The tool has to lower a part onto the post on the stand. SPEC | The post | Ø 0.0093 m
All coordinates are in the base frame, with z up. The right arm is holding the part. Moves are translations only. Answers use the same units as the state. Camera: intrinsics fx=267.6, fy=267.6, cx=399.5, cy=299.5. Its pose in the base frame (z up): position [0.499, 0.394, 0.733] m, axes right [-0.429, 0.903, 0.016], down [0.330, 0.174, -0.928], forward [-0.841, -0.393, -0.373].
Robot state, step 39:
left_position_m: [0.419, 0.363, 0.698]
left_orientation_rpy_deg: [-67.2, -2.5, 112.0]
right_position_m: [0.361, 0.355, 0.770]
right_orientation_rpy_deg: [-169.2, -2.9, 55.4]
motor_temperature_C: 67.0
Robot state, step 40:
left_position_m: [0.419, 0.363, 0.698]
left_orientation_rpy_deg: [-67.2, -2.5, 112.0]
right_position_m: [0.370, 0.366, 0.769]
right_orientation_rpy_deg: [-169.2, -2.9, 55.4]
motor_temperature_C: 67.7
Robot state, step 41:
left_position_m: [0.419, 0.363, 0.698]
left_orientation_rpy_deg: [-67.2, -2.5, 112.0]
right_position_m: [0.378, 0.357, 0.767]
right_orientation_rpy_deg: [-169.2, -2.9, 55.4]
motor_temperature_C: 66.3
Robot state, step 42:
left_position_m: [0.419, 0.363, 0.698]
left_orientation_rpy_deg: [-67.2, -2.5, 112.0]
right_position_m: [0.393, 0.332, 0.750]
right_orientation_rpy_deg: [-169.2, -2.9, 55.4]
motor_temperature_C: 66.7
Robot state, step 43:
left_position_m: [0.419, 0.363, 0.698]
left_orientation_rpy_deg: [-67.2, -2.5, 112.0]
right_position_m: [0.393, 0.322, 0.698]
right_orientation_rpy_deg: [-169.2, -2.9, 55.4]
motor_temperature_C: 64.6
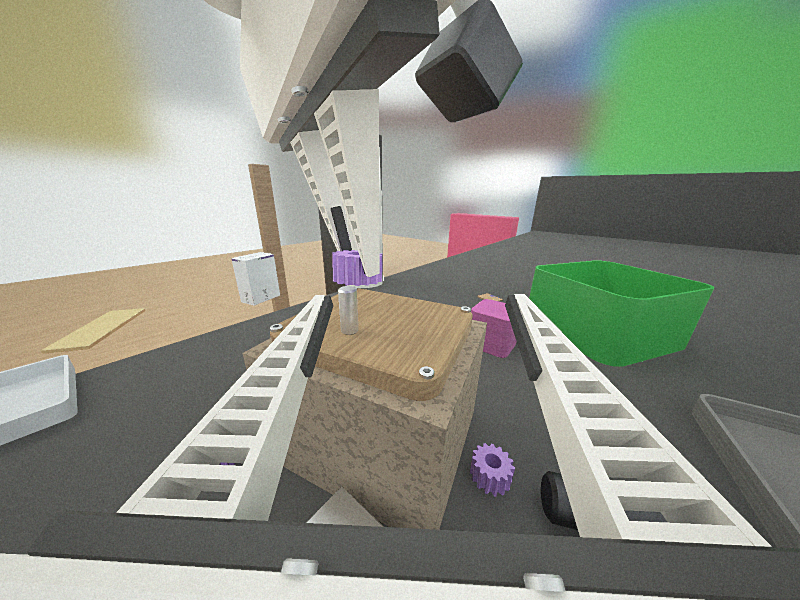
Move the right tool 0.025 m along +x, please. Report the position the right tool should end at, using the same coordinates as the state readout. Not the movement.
[0.418, 0.322, 0.698]

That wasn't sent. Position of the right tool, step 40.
[0.370, 0.366, 0.769]
